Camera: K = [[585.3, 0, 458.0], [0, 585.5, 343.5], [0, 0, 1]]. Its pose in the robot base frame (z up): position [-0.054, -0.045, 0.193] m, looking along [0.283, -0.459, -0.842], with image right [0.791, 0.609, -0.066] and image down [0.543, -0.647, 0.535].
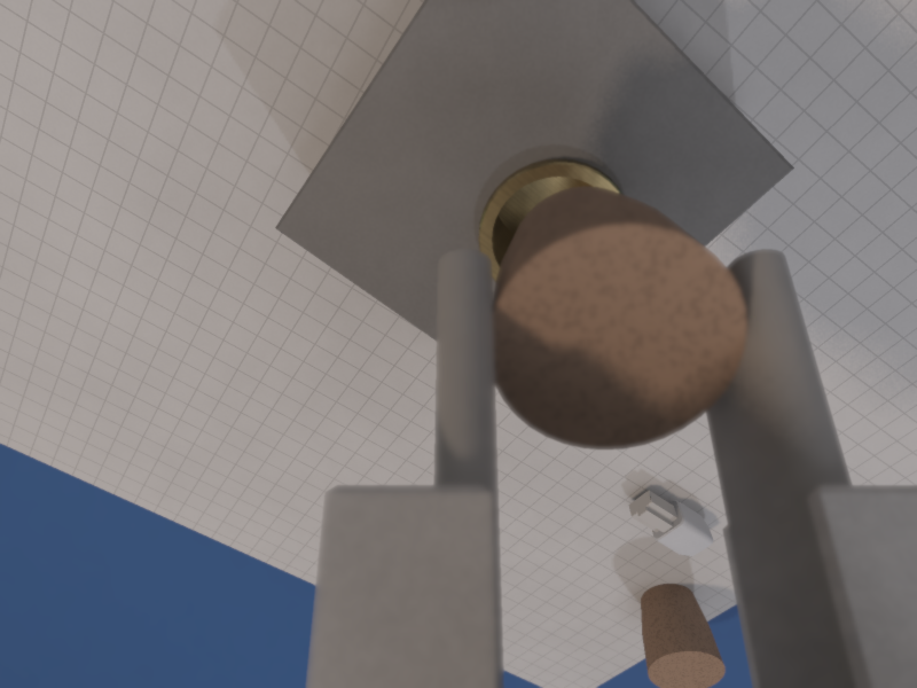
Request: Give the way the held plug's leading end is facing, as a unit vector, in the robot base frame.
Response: [0.05, -0.07, -1.00]
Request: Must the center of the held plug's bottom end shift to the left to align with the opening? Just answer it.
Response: yes
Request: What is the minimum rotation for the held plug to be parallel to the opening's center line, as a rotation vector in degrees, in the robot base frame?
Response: [4, 3, 0]
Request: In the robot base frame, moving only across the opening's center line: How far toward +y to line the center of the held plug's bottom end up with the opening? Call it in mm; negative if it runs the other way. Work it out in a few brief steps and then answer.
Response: Move to the right ≈ -4.4 mm, along [0.58, 0.82, 0.00]
Move further from the camera ≈ 11.7 mm, along [0.82, -0.58, 0.00]
y: -4.4 × 0.82 + 11.7 × -0.58 = -10.4 mm
Answer: -10.4
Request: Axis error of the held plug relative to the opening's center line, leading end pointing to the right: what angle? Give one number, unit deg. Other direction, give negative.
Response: -2
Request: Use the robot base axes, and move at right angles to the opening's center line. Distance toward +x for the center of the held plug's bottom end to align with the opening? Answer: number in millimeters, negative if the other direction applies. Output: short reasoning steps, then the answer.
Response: Move to the right ≈ -4.4 mm, along [0.58, 0.82, 0.00]
Move further from the camera ≈ 11.7 mm, along [0.82, -0.58, 0.00]
x: -4.4 × 0.58 + 11.7 × 0.82 = 7.0 mm
Answer: +7.0
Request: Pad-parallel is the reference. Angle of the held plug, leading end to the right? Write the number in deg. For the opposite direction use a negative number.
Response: +4
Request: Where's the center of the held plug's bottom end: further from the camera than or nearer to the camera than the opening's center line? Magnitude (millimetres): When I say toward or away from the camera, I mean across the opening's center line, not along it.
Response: 11.7 mm nearer
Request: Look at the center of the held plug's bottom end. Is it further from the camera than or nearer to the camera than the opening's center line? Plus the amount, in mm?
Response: 11.7 mm nearer
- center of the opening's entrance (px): x=554, y=239
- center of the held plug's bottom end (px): x=580, y=256
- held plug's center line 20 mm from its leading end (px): x=596, y=301
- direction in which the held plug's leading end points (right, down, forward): [0.06, -0.46, 0.88]
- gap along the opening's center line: 38.6 mm
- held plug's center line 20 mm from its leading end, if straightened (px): x=595, y=310
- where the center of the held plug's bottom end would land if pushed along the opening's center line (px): x=562, y=190
